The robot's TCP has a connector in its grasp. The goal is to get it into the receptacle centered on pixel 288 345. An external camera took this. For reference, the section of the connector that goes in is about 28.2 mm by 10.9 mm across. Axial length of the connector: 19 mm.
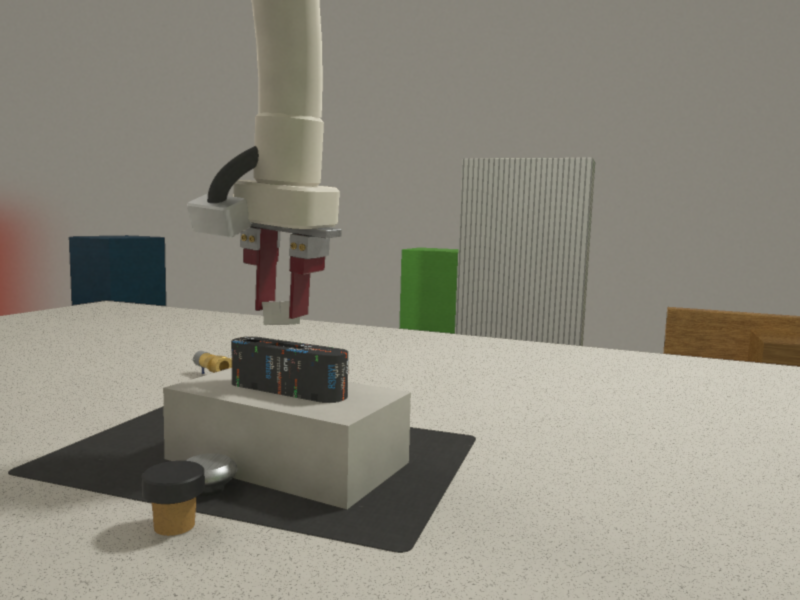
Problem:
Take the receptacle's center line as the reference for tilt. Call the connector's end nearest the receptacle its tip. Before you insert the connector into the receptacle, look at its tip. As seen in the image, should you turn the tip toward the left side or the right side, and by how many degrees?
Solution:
The left side, 3 degrees

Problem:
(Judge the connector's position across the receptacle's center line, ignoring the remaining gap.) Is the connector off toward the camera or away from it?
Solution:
away

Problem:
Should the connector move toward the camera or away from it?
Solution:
toward

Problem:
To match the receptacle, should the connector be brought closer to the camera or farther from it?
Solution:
Closer

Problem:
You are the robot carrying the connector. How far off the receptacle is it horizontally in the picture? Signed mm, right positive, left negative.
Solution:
-5.3 mm

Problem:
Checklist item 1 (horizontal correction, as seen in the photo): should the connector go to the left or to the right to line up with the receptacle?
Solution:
Right

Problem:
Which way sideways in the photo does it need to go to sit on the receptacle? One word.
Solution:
right

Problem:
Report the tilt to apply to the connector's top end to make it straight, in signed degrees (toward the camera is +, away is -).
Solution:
+7°

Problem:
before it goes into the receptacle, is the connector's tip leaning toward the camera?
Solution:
yes
